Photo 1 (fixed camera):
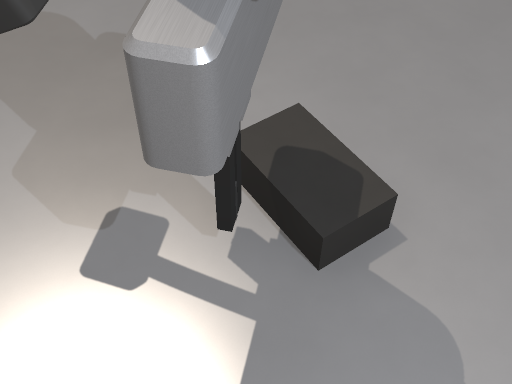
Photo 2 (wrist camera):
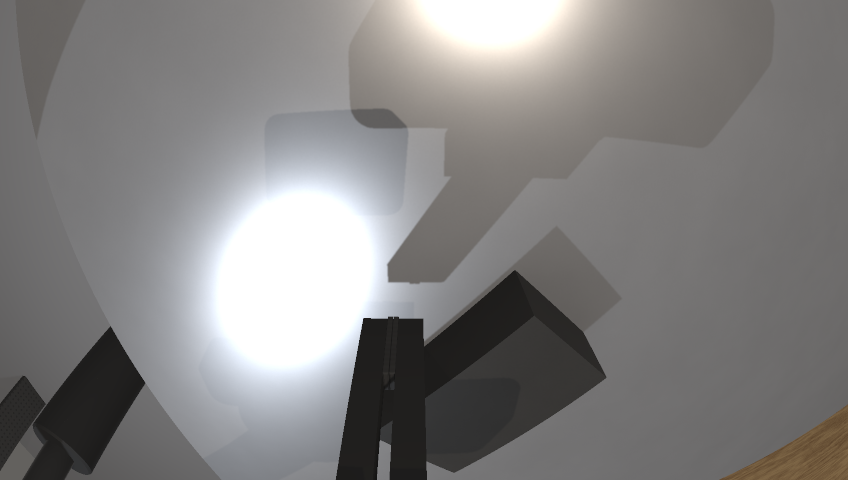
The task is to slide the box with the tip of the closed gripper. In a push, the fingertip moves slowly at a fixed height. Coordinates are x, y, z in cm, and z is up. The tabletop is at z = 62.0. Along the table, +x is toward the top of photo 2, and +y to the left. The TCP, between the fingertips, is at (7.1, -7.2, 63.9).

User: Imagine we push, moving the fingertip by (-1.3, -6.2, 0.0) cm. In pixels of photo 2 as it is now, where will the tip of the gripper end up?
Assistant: (535, 343)

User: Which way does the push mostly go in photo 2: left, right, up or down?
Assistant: right

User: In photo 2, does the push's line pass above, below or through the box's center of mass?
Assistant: Above it

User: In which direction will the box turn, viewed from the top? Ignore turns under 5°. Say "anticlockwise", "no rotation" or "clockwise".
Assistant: clockwise

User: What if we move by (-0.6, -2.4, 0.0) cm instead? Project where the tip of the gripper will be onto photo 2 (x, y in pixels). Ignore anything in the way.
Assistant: (451, 334)

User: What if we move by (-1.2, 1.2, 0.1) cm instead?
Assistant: (367, 346)

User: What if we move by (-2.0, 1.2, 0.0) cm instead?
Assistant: (368, 359)

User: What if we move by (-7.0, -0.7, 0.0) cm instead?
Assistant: (413, 425)

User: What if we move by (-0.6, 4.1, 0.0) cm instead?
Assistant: (299, 332)
